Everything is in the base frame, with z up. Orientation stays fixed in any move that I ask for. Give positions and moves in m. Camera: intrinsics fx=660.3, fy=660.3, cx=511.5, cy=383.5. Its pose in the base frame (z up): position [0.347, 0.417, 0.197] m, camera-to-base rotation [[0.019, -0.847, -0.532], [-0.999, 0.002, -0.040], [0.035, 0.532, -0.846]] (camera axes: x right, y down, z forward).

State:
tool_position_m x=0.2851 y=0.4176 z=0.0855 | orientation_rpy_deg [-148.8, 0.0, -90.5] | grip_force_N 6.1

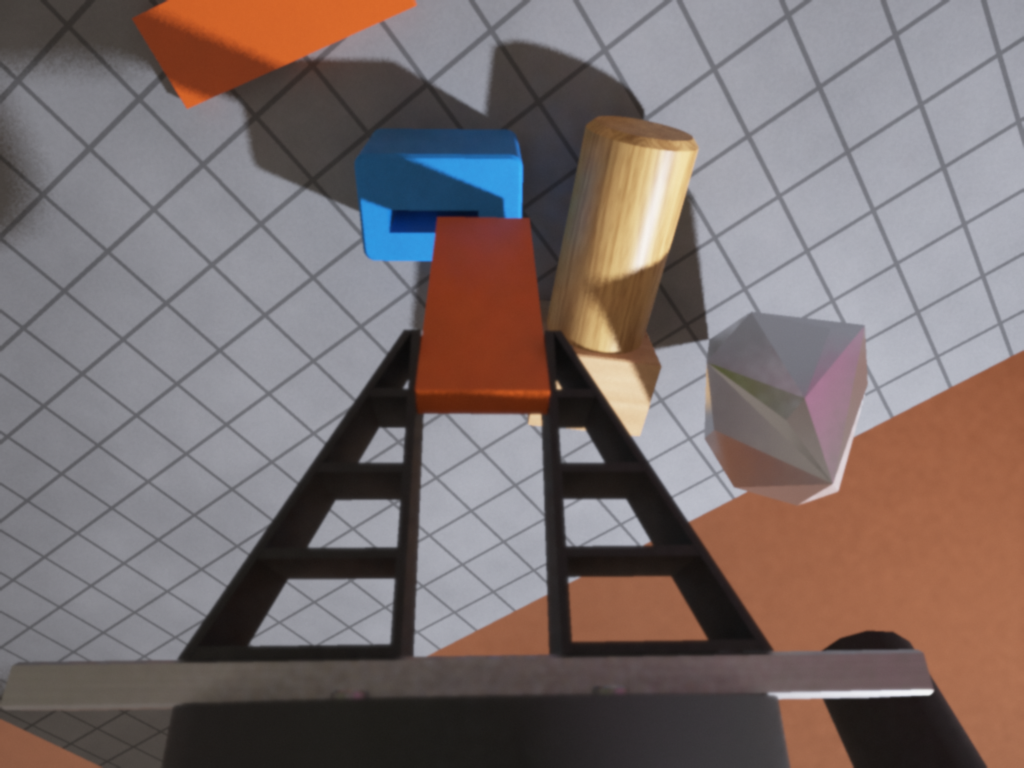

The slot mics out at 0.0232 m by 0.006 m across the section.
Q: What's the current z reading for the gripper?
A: 0.0855 m

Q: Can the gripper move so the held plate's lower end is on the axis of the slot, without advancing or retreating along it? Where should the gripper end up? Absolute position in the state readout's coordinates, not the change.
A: x=0.2847 y=0.4304 z=0.0855

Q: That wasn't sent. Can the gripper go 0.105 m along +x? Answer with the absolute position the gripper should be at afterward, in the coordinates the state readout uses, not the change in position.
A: x=0.3901 y=0.4176 z=0.0855
